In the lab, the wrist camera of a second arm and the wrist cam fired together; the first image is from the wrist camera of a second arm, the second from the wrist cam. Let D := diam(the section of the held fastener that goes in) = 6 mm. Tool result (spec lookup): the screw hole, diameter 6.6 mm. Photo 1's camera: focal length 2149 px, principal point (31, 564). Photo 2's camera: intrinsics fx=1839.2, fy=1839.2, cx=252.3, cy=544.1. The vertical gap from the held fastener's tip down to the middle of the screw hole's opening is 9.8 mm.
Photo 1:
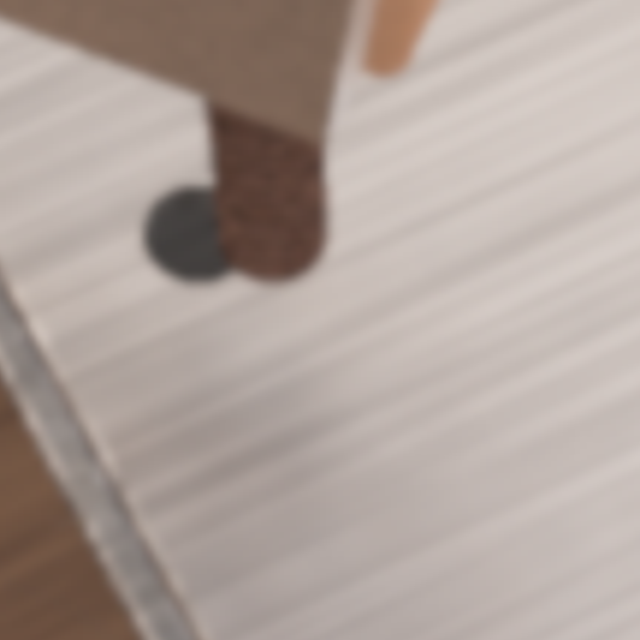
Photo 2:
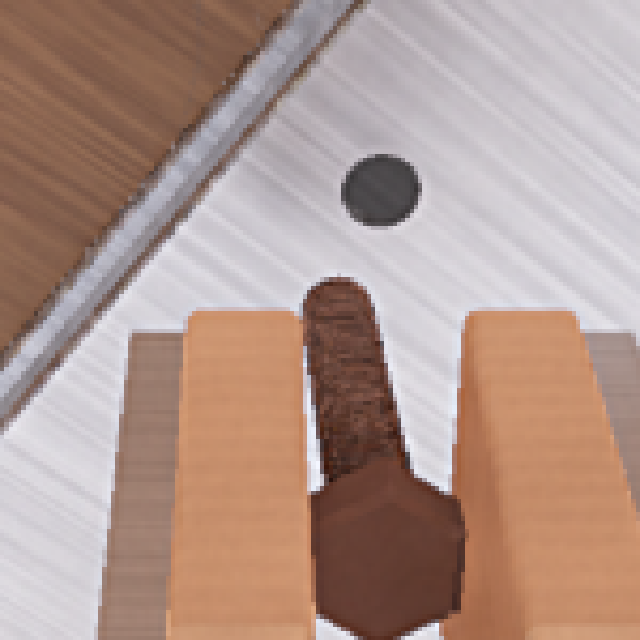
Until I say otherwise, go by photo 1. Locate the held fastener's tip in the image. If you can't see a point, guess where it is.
(274, 240)
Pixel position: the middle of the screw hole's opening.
(197, 234)
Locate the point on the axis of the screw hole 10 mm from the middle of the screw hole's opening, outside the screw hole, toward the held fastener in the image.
(206, 143)
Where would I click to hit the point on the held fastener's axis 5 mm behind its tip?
(270, 186)
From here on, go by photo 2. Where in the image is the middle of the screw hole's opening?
(381, 191)
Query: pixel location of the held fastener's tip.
(337, 310)
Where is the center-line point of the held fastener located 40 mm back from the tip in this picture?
(378, 541)
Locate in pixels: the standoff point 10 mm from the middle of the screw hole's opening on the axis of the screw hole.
(388, 246)
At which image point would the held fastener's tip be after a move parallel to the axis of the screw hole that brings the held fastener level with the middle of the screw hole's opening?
(332, 254)
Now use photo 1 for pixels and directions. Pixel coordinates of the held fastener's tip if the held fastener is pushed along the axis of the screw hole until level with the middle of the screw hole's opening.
(260, 323)
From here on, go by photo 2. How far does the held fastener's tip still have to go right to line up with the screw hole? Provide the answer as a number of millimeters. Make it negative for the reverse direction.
4.5
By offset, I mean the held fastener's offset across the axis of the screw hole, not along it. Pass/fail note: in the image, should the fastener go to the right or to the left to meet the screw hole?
To the right
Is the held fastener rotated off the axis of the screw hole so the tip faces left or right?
Left
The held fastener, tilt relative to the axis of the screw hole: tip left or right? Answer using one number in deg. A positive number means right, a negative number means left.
-2
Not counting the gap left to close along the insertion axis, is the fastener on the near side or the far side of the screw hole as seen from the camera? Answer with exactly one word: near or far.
far
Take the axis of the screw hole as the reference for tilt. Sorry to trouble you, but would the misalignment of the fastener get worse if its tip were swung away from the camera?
Yes
